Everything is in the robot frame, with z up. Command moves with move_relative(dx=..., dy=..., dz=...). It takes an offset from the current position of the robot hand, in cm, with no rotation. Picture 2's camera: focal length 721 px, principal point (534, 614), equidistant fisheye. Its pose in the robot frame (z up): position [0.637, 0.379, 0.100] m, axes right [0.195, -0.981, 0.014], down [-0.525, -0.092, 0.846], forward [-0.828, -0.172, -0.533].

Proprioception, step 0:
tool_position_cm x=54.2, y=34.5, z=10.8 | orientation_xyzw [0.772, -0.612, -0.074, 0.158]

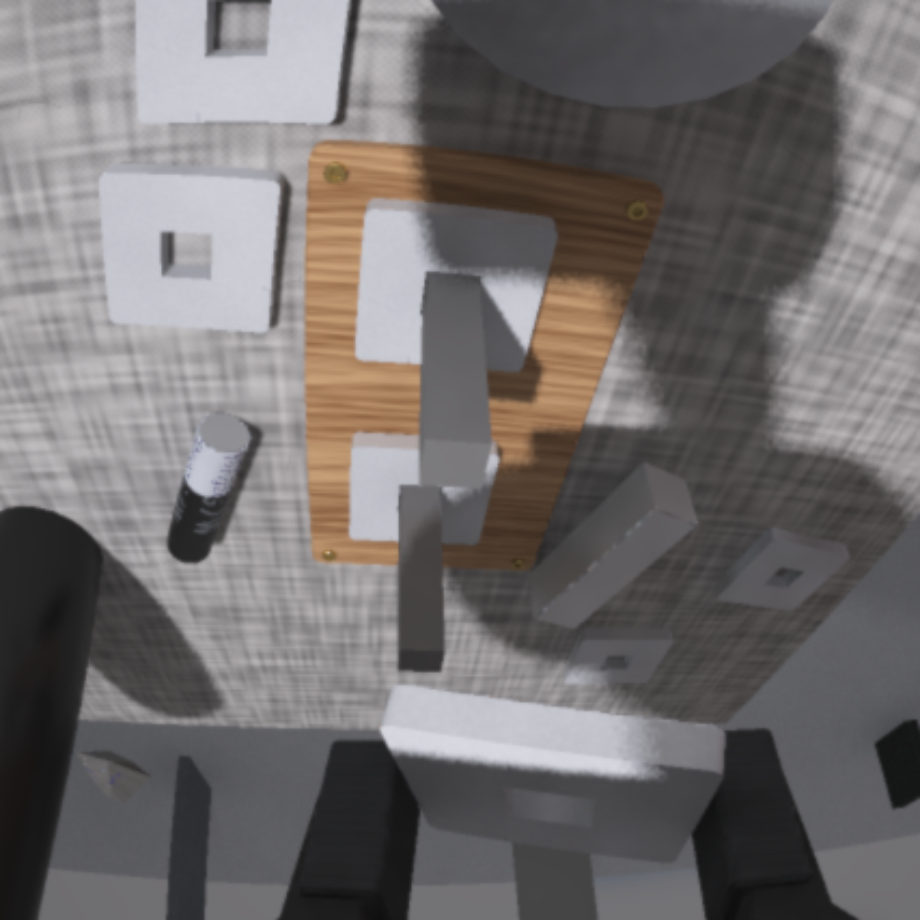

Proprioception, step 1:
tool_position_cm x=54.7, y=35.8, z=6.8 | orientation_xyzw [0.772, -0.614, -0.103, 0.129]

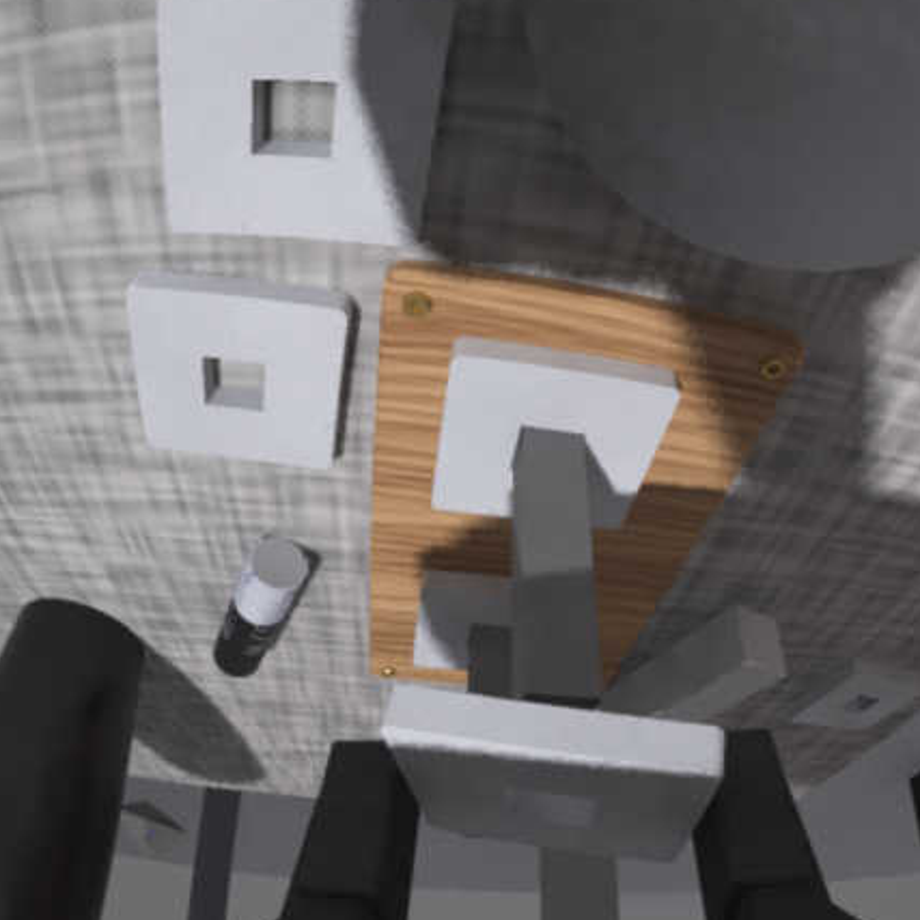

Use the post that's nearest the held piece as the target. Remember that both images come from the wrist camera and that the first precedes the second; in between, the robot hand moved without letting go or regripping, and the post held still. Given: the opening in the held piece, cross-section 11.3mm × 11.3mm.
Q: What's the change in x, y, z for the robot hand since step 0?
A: x=0.5, y=1.3, z=-4.0
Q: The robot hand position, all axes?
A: x=54.7, y=35.8, z=6.8
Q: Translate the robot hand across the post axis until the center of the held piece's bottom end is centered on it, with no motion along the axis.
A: move_relative(dx=-0.1, dy=0.0, dz=0.0)
